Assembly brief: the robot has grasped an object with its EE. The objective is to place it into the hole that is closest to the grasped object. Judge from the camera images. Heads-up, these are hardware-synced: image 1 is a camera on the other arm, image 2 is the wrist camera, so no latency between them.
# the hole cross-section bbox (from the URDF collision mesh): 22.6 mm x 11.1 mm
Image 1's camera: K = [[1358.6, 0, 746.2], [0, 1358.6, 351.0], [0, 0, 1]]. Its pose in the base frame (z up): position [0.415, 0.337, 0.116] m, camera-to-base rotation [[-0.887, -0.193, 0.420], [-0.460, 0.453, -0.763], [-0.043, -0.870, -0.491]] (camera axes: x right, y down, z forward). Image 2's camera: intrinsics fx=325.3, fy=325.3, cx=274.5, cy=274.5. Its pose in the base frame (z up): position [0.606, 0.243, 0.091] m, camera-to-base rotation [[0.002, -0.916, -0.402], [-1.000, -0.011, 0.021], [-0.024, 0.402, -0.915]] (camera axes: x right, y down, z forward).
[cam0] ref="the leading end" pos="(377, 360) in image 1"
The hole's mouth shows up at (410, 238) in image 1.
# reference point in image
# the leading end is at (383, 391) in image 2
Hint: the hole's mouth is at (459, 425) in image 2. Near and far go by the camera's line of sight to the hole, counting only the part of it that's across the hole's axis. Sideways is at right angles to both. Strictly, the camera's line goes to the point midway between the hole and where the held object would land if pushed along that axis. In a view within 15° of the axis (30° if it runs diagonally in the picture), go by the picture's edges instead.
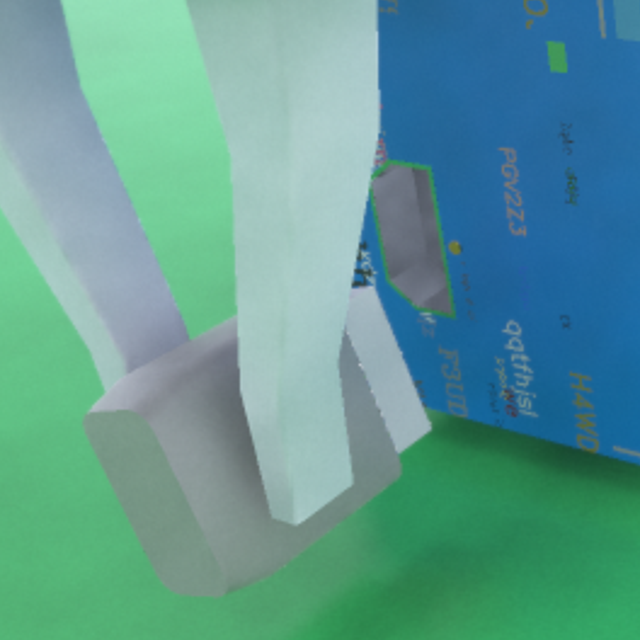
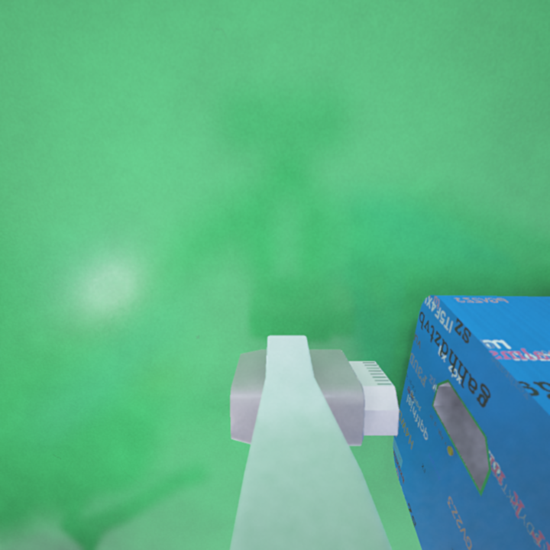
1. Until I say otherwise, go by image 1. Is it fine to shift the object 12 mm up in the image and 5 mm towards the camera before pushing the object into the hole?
Not yet. Turn the object 16° clockwise, as seen from its rear end. Then make that move, and guide it straight in.
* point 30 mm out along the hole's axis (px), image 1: (257, 329)
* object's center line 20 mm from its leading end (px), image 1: (274, 428)
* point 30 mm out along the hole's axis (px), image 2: (327, 422)
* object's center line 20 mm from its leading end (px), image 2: (309, 391)
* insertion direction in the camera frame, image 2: [1.00, 0.01, -0.02]
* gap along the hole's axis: 13 mm
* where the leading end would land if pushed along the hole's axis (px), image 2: (433, 392)
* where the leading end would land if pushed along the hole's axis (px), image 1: (437, 319)
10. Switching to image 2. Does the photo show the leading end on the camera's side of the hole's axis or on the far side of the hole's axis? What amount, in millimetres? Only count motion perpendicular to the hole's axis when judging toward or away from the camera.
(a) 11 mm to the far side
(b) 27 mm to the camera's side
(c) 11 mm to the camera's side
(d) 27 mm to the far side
a
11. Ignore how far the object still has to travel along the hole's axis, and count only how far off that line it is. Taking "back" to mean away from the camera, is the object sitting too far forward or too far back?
too far back
